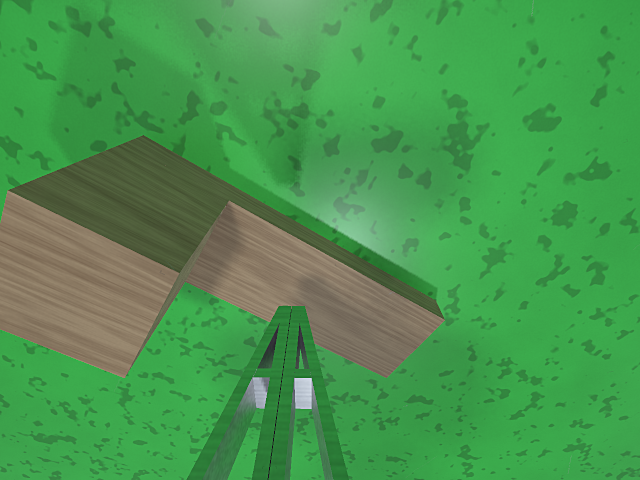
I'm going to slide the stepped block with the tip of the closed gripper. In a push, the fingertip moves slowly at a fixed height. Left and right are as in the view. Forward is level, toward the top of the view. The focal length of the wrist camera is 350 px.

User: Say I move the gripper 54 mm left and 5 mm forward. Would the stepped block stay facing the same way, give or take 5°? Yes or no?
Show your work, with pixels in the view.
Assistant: The push goes from (292, 318) to (132, 305).
In the view, it goes mostly left.
The center of mass is at (215, 262). Projected to the push's height, it's at (189, 312).
The push's line passes through the center of mass.
Pushing left, through the center of mass, slides it with almost no turn.
Answer: Yes
